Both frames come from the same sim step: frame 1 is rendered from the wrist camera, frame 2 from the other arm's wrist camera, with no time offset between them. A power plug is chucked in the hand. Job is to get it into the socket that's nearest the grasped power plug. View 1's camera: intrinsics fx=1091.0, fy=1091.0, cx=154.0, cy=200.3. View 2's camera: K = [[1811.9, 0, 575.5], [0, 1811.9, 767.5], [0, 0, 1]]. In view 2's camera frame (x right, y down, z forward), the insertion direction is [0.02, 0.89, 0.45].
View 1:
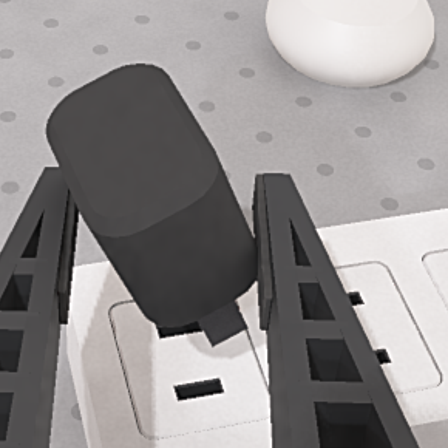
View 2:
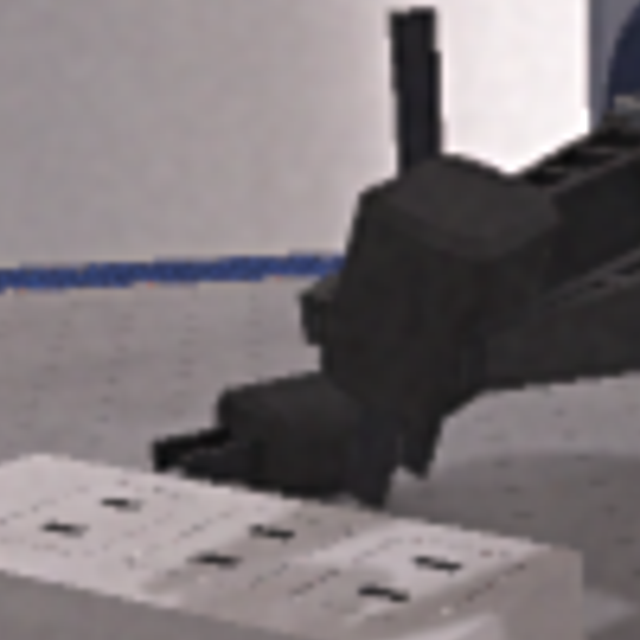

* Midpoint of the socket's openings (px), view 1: [189, 358]
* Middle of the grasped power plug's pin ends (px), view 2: [384, 485]
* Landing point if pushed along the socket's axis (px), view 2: [390, 574]
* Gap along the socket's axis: 12.8 mm
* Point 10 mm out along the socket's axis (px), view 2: [406, 508]
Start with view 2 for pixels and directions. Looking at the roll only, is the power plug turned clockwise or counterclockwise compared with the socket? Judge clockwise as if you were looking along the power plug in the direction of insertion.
Counterclockwise
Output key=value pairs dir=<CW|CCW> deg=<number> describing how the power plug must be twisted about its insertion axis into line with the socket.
dir=CW deg=7
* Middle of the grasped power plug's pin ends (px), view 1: [213, 306]
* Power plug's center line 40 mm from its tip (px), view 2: [462, 208]
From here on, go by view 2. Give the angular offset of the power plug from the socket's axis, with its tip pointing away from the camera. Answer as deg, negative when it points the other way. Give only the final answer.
13
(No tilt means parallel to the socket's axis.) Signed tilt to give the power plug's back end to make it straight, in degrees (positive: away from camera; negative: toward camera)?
+13°
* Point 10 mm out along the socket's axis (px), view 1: [192, 320]
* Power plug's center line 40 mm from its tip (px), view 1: [128, 145]
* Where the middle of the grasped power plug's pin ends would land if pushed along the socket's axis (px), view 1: [208, 354]
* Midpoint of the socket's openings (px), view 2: [410, 578]
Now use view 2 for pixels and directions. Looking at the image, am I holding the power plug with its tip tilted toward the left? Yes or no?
Yes
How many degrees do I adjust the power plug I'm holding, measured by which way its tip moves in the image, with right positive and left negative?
17°
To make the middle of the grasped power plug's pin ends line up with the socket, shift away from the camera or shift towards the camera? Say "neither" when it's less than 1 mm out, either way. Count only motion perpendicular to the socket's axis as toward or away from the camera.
Towards
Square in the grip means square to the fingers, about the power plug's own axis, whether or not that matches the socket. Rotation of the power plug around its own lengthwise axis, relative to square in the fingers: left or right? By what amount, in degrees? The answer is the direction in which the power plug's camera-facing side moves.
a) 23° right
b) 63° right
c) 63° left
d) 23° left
a
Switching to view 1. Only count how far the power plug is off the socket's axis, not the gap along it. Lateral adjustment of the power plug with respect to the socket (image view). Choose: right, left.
Left
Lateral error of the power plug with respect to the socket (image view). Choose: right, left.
Right
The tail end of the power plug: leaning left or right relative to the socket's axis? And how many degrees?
Left, 20°
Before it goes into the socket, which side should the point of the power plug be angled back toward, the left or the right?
It should be angled back toward the left.
